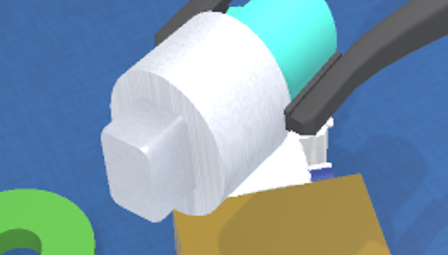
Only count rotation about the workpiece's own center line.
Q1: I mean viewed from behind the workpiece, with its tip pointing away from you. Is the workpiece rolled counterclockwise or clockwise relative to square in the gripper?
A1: clockwise
